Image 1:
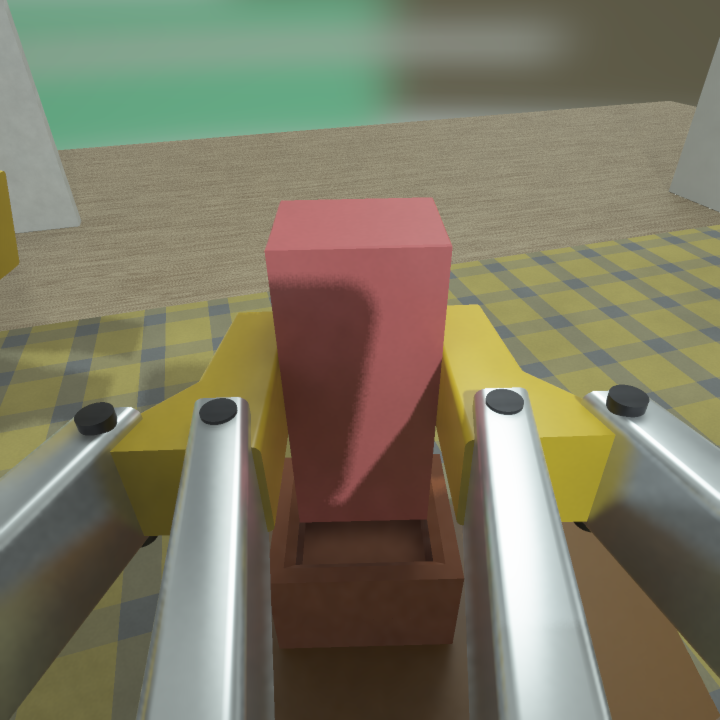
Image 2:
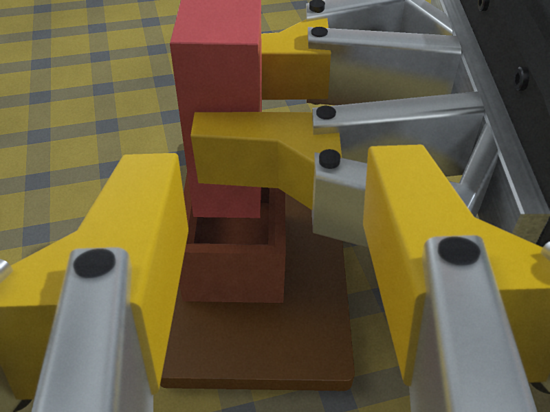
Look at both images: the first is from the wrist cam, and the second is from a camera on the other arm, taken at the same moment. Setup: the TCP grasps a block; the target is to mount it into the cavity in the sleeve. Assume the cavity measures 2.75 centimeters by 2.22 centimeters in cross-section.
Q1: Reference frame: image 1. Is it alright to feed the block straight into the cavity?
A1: Yes. It's lined up and straight, so push it straight in.
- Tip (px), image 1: (362, 483)
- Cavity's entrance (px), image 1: (363, 511)
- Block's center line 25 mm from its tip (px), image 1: (360, 389)
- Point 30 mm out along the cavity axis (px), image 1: (361, 405)
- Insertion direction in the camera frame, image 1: [0.01, 0.81, 0.58]
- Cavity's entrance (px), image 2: (233, 205)
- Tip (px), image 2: (229, 188)
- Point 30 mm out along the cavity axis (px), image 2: (229, 130)
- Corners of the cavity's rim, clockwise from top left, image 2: (202, 174), (269, 175), (268, 240), (193, 239)
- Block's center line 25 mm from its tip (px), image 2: (225, 122)
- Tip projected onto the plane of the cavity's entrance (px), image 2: (230, 205)
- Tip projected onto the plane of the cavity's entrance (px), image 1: (362, 507)
